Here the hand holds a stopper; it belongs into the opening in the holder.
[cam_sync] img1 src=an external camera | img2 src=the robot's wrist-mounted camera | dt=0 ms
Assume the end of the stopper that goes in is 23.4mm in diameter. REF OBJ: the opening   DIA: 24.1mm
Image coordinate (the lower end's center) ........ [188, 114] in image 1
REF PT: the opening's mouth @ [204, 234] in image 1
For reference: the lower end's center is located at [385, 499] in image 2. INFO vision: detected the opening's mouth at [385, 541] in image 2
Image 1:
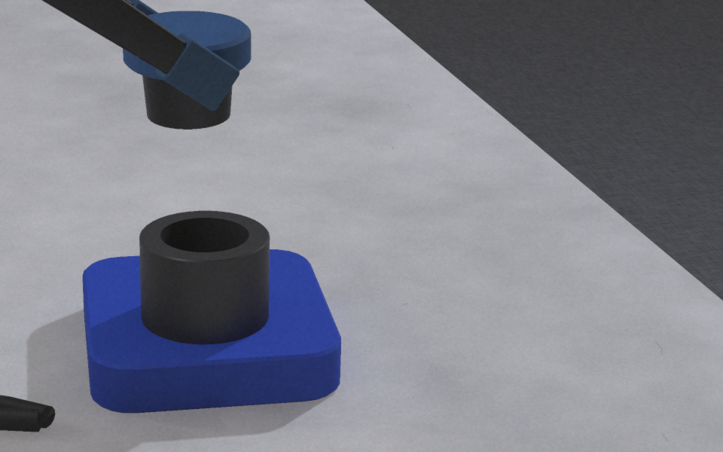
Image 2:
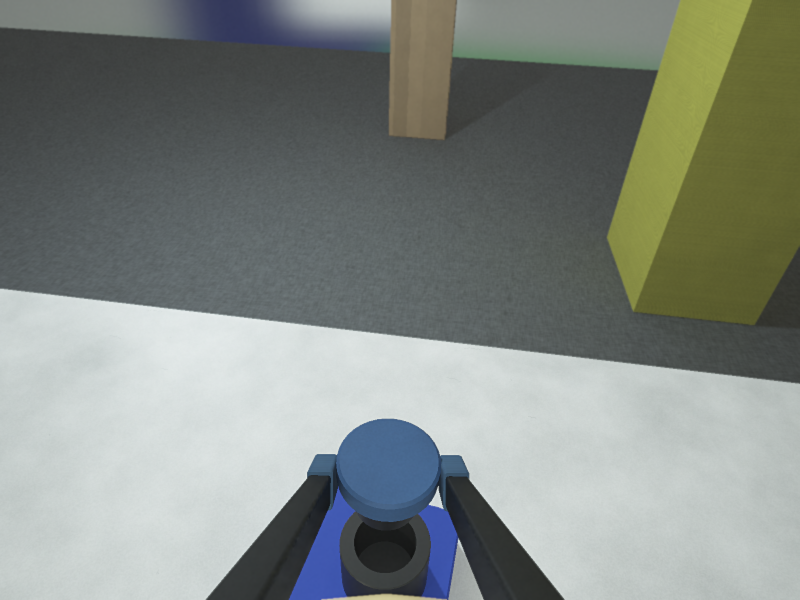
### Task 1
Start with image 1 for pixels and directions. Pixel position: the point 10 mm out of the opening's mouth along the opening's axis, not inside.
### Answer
[204, 200]
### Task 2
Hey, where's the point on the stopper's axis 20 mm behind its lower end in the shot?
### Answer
[187, 41]
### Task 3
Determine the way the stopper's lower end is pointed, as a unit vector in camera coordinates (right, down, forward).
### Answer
[-0.02, 0.91, 0.42]
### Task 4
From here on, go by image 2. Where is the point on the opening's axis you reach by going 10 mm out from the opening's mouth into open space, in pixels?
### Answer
[385, 527]
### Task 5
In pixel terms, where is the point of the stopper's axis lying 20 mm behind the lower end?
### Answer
[388, 464]
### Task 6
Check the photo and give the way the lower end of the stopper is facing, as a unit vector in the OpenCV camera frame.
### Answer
[-0.06, 0.78, 0.62]
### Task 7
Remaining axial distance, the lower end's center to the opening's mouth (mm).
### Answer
34.9 mm
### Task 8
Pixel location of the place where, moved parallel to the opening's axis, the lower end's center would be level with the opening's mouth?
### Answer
[384, 552]
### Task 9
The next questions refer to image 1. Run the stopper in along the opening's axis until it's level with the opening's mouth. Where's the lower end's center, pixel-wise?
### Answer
[189, 236]
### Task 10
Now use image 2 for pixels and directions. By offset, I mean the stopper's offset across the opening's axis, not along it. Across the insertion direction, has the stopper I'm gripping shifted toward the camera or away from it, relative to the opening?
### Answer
It has shifted toward the camera.
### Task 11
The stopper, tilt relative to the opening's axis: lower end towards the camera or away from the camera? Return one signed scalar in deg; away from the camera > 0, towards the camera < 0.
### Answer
+1
